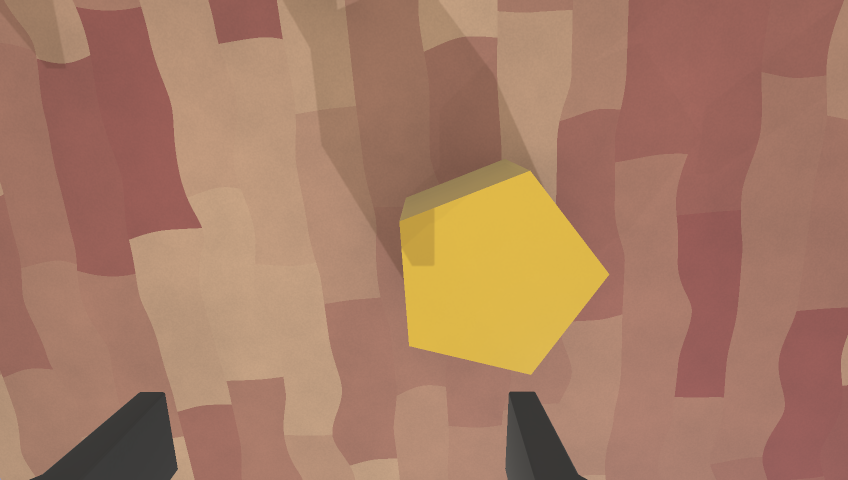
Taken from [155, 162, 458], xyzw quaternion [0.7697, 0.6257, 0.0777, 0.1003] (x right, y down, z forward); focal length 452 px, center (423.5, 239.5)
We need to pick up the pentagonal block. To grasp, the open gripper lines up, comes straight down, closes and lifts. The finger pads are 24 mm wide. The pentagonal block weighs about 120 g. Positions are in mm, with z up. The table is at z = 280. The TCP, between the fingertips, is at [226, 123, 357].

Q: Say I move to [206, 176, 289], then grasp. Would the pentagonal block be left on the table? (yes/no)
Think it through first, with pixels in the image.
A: Open fingertips: [377, 248] and [603, 247]
Their height above the table: 9 mm
Way in: clear.
The fingers overlap it by 35 mm from their tips.
Width at the pads: 64 mm
Once gripped, the pads press on it head-on.
Weight: about 120 g
Center of mass: [486, 259], 3 mm horizontally from the middle of where it's gripped
The pads can hold that.
Answer: no

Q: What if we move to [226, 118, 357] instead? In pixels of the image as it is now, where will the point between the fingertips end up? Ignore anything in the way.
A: [319, 435]

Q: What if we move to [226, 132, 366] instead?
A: [367, 451]
